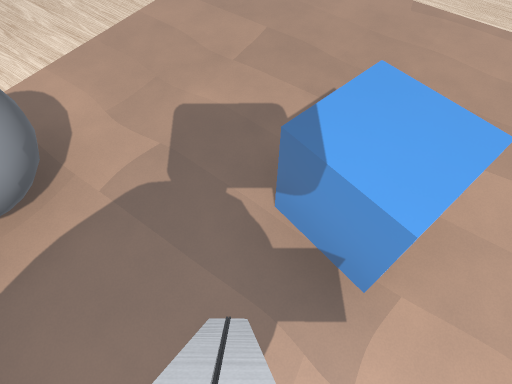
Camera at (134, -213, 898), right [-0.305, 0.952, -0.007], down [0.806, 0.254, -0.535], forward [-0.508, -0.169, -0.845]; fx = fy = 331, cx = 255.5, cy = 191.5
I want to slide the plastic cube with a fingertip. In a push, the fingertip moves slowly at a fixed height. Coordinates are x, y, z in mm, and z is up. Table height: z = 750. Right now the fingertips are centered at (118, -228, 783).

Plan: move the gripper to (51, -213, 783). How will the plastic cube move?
It slides, and turns clockwise by about 15° (seen from above).
